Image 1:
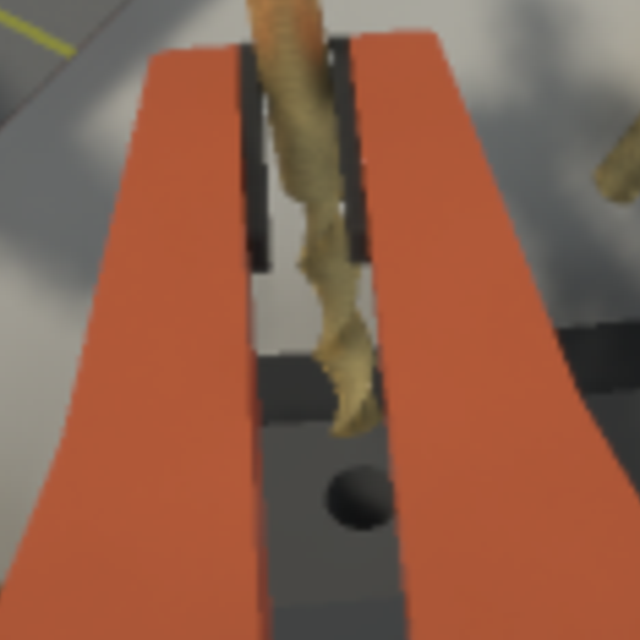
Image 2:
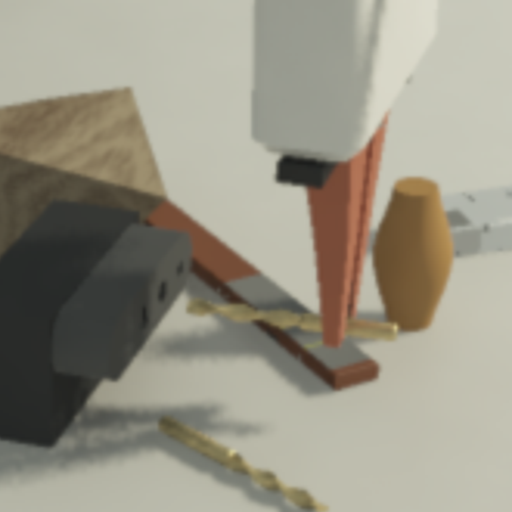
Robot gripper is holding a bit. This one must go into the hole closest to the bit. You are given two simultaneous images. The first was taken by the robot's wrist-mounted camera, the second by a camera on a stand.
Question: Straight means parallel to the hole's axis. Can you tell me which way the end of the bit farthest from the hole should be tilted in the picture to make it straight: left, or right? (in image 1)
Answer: Right
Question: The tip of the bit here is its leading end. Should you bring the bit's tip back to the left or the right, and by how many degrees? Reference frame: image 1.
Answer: The left, 3°
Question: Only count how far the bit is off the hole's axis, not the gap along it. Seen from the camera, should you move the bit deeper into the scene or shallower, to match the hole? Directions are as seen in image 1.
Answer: Shallower
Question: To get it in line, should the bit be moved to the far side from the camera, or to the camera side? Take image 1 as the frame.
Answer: To the camera side, 3.1 mm.
